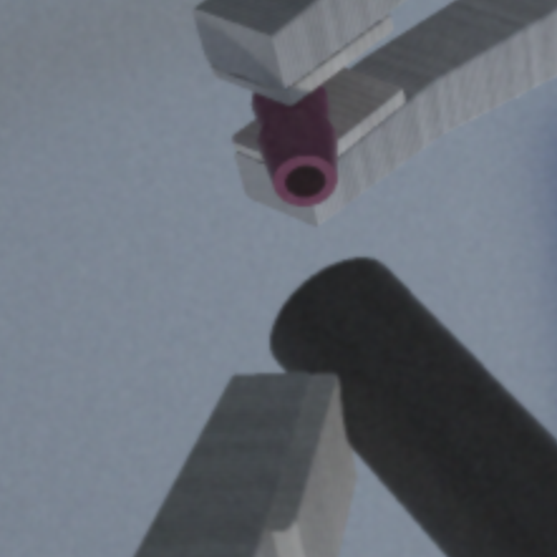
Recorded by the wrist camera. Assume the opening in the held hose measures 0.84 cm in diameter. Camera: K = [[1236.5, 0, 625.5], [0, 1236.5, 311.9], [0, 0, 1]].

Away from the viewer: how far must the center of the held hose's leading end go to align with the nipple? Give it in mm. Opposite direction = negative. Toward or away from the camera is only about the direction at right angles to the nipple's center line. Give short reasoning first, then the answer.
Leading end at (331, 312), nipple at (305, 181)
Gap along the axis ≈ 22.5 mm
Pushed straight on, it lands at (300, 158)
Its miss has a component of 23.5 px toward the viewer
Scale that way ≈ 8.3 px/mm
Offset = 23.5 / 8.3 = 2.8 mm
=> +2.8
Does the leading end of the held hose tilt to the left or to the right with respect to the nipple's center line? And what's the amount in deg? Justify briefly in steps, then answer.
Leading end at (331, 312)
20 mm back along its center line: (475, 469)
If it were straight, that would be at (366, 493)
The difference has a component of 113.8 px to the right
At about 13.38 px/mm, that's 113.8 / 13.38 = 8.5 mm
Its back end leans asin(8.5 / 20) = 25° that way, so its leading end points to the left
=> Left, 25°
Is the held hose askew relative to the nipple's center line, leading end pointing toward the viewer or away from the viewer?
Toward
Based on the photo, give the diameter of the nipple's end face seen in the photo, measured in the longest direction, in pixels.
65 px
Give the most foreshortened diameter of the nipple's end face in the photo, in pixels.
50 px
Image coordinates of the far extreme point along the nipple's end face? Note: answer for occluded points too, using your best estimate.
(310, 206)
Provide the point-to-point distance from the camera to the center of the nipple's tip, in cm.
12.7 cm
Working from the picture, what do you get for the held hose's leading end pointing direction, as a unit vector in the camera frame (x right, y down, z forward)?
[-0.67, -0.61, 0.43]
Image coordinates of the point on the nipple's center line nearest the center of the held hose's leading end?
(335, 336)
